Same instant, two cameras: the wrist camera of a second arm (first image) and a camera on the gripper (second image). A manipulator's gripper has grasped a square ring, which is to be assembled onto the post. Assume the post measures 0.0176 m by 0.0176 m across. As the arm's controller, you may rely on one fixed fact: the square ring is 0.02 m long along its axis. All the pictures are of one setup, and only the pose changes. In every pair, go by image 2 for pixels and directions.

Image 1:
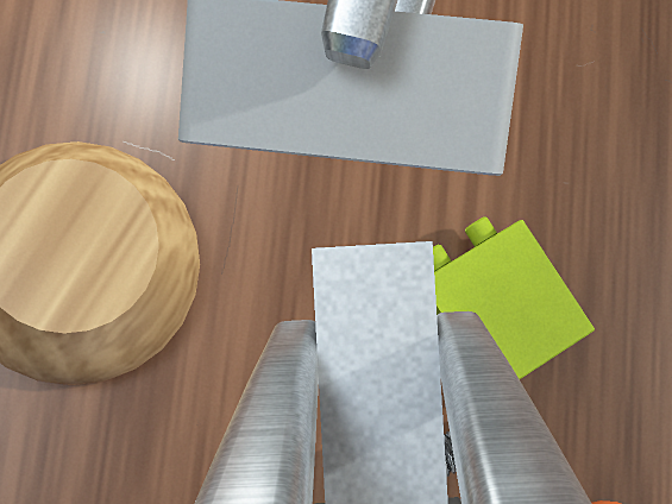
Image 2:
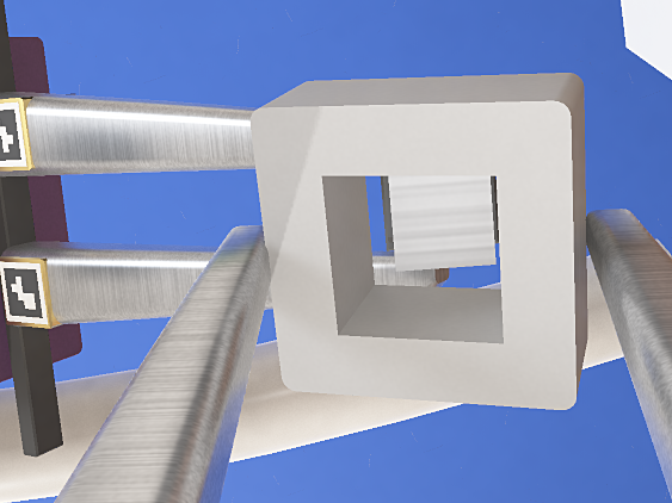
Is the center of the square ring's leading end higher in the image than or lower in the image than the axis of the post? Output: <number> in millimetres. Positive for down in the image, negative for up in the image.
-2.9
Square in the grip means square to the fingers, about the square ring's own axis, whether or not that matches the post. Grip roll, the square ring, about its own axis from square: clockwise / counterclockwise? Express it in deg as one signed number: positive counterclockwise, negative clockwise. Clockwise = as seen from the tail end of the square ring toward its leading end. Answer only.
1
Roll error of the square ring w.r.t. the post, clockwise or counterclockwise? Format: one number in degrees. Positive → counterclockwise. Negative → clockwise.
-2
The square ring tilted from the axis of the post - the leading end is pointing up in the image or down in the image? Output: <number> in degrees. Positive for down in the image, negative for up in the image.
-11
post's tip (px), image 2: [442, 218]
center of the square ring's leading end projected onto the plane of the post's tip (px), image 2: [441, 202]

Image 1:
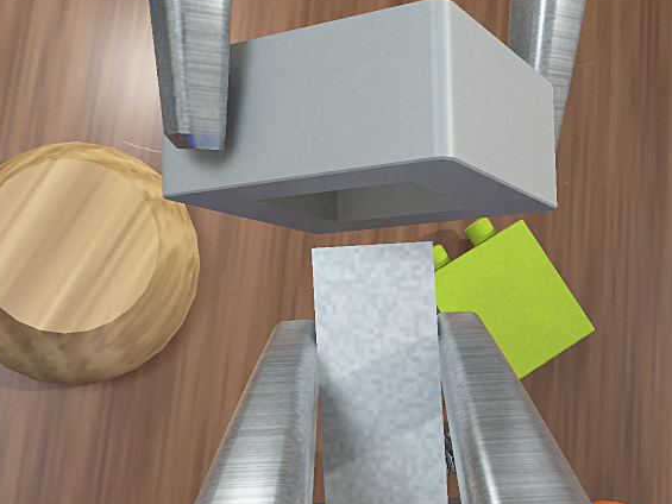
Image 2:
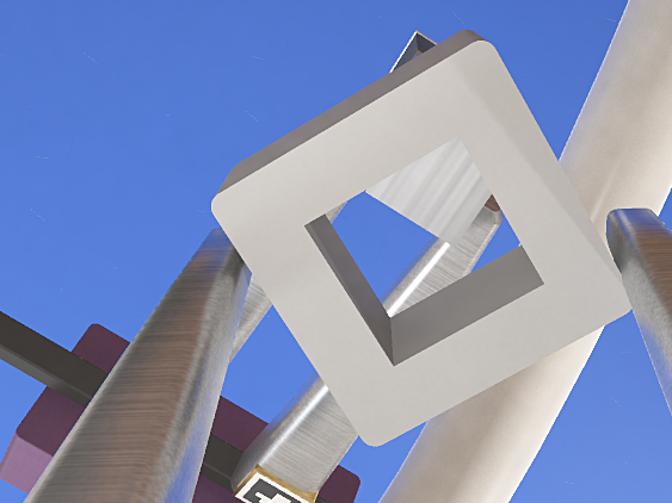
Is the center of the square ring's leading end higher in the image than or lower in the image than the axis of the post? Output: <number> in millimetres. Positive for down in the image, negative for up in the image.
5.4
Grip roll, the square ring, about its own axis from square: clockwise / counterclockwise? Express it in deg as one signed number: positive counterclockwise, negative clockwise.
27
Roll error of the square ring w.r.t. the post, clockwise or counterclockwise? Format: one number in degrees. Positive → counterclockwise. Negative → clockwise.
-27
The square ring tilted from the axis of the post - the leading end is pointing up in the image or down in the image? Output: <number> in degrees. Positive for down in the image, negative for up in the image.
1
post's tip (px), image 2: [439, 176]
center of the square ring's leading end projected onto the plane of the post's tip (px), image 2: [417, 207]

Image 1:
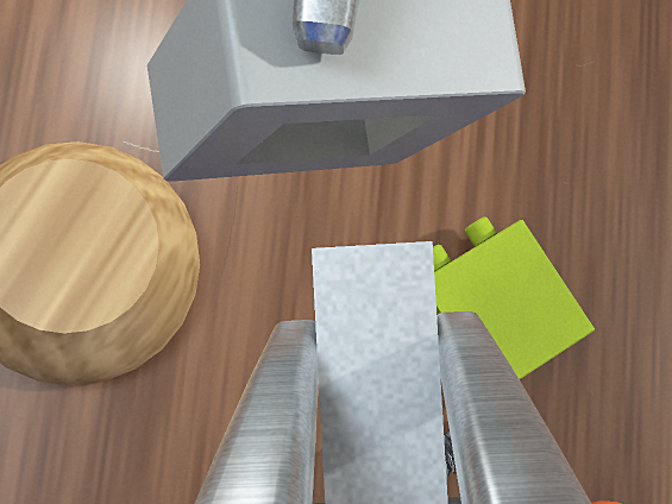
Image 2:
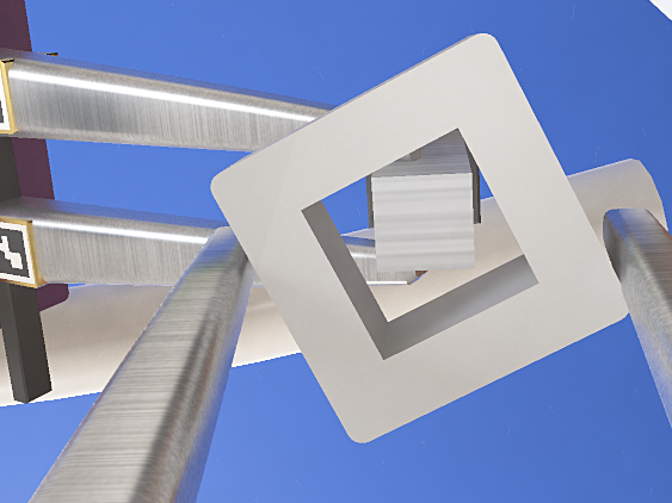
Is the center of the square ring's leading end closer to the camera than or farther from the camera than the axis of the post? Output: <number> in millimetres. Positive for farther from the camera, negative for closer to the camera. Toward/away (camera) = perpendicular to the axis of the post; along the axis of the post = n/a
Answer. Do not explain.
-5.3
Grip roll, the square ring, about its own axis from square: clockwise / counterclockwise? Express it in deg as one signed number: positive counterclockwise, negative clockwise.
25
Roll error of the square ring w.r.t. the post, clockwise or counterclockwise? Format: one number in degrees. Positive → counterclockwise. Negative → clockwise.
25
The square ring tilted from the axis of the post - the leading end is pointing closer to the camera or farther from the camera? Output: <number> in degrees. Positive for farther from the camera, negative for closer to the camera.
6
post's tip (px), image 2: [423, 223]
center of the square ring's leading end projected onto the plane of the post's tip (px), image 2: [419, 194]

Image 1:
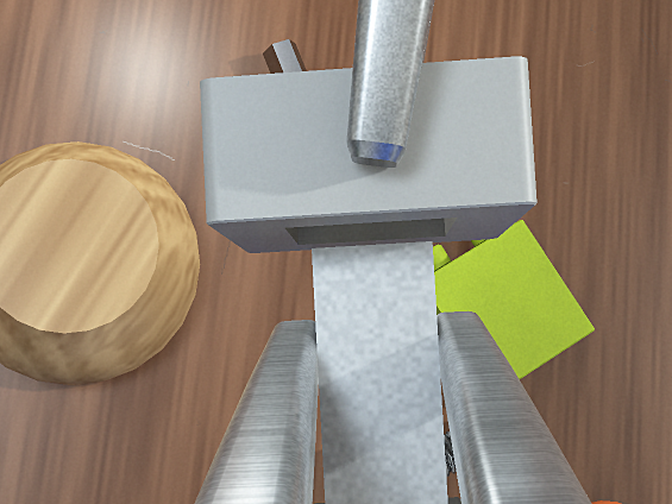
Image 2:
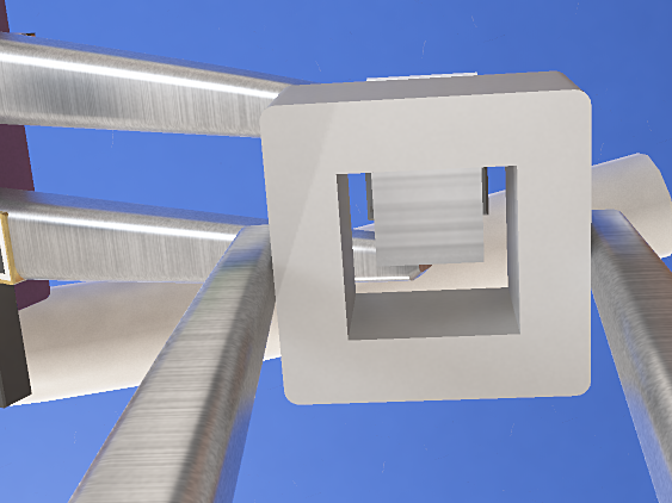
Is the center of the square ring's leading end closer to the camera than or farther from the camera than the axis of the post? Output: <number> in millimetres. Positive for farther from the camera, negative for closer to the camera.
0.0
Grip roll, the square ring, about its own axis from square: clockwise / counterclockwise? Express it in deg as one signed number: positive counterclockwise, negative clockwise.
0
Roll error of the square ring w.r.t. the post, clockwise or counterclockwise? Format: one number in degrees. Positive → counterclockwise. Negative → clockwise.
0
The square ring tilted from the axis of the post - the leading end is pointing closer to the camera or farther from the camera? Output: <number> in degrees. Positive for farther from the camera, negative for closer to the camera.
0
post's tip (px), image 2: [428, 212]
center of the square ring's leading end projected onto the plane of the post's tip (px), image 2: [428, 212]
